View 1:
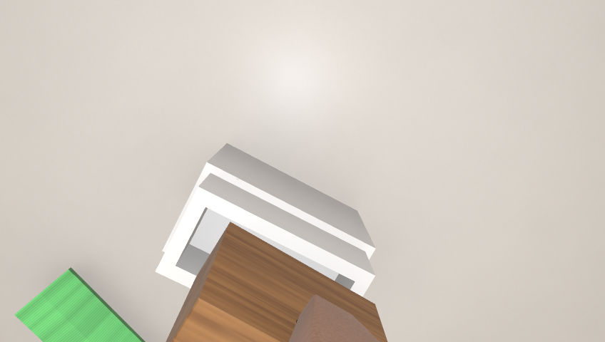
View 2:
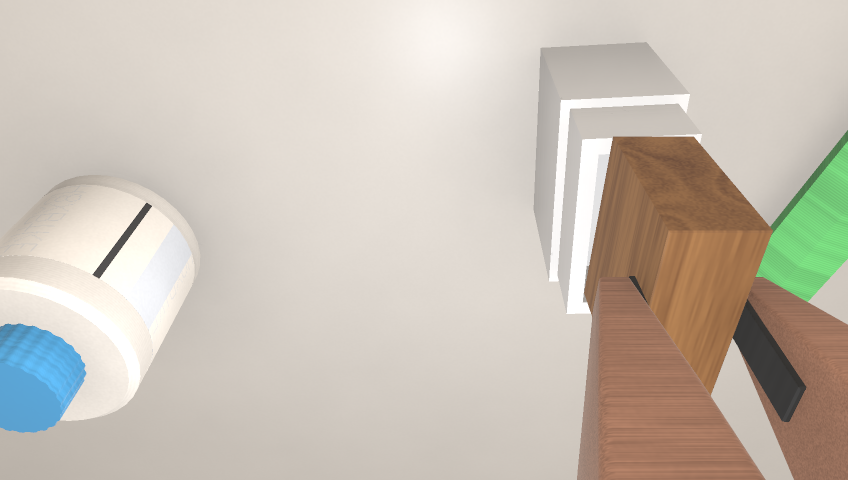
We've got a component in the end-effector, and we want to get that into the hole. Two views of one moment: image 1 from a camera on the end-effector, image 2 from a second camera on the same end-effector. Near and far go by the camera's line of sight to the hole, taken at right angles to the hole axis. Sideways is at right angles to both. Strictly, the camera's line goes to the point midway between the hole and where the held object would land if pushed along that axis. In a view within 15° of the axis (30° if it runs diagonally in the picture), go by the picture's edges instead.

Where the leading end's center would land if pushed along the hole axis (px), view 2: (630, 211)
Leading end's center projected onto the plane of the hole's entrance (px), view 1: (286, 283)
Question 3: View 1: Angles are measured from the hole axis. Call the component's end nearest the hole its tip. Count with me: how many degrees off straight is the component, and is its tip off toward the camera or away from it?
2 degrees, toward the camera.
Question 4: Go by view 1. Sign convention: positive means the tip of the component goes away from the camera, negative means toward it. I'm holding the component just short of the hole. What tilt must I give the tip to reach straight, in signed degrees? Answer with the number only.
2
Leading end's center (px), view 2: (633, 220)
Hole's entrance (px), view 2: (627, 233)
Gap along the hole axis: 3 mm
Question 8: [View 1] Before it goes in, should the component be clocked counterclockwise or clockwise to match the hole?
counterclockwise
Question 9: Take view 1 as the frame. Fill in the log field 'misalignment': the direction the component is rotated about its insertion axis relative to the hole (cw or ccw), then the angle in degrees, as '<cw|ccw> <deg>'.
cw 4
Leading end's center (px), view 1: (286, 289)
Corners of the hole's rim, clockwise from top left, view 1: (205, 206), (355, 281), (322, 336), (175, 265)
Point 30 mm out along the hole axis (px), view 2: (669, 332)
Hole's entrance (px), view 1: (265, 273)
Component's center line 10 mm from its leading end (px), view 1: (285, 314)
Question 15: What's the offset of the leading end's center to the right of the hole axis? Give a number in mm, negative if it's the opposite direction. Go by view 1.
+5
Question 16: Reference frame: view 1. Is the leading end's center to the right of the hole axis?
Yes
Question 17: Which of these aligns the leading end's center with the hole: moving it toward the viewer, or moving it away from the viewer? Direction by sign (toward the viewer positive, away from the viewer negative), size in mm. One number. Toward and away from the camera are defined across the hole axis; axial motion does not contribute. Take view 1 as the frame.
+2
